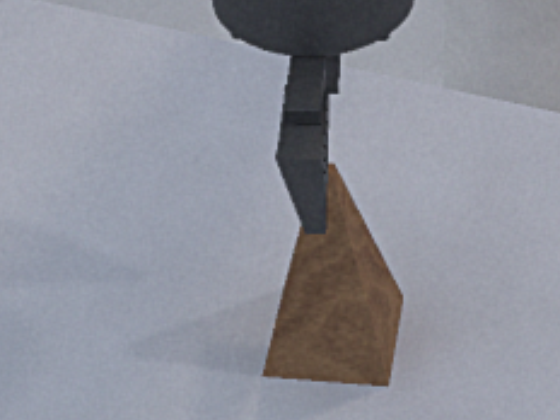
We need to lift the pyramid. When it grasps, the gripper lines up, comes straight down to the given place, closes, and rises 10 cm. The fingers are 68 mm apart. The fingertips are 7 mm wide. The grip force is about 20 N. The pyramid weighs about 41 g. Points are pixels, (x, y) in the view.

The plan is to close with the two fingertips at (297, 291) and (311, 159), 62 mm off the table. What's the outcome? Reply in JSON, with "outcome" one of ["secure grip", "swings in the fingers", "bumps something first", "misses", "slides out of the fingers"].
{"outcome": "secure grip"}
